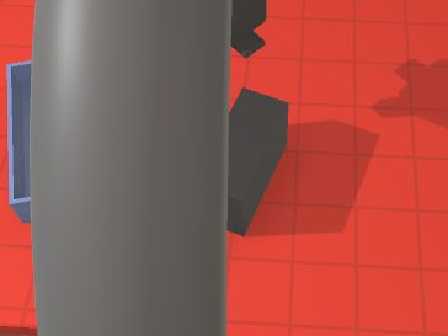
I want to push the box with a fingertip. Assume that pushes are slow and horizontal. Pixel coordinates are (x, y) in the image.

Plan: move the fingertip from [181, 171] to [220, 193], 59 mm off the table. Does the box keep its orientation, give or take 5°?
No
